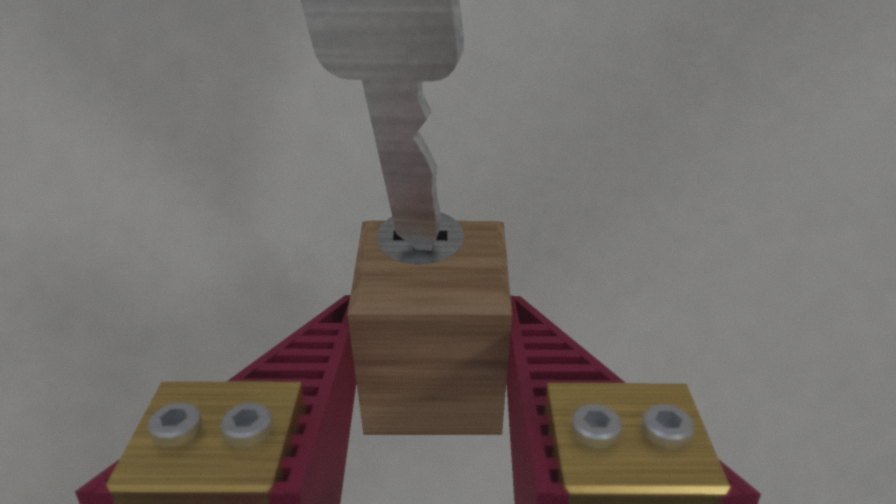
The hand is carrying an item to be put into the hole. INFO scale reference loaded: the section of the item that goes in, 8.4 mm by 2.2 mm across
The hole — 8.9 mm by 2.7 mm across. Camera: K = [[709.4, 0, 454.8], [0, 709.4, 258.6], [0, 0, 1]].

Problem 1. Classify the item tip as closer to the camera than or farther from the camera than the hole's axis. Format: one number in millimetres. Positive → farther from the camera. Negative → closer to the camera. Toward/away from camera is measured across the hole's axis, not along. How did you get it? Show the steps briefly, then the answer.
Tip at (425, 245), hole at (420, 235)
Gap along the axis ≈ 0.5 mm
Pushed straight in, it lands at (425, 248)
Its miss has a component of 12.5 px closer to the camera
Scale that way ≈ 3.87 px/mm
Offset = 12.5 / 3.87 = 3.2 mm
Answer: -3.2
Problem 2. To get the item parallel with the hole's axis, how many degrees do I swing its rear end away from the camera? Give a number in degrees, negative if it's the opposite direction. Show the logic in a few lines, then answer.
Tip at (425, 245)
30 mm back along its center line: (393, 75)
If it were straight, that would be at (421, 73)
The difference has a component of 0.4 px closer to the camera
At about 3.39 px/mm, that's 0.4 / 3.39 = 0.1 mm
Its rear end leans asin(0.1 / 30) = 0° that way
Answer: 0
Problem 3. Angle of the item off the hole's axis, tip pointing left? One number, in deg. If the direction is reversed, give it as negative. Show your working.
Tip at (425, 245)
30 mm back along its center line: (393, 75)
If it were straight, that would be at (421, 73)
The difference has a component of 28.0 px left
At about 7.49 px/mm, that's 28.0 / 7.49 = 3.7 mm
Its rear end leans asin(3.7 / 30) = 7° that way, so its tip points right
Answer: -7
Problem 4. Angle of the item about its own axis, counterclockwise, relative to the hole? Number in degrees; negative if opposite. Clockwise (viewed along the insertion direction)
-16
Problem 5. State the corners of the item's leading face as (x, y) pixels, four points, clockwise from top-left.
(420, 240), (435, 242), (431, 250), (416, 249)
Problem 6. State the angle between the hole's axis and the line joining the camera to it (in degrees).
51
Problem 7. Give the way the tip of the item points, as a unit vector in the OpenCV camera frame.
[0.12, 0.75, 0.65]
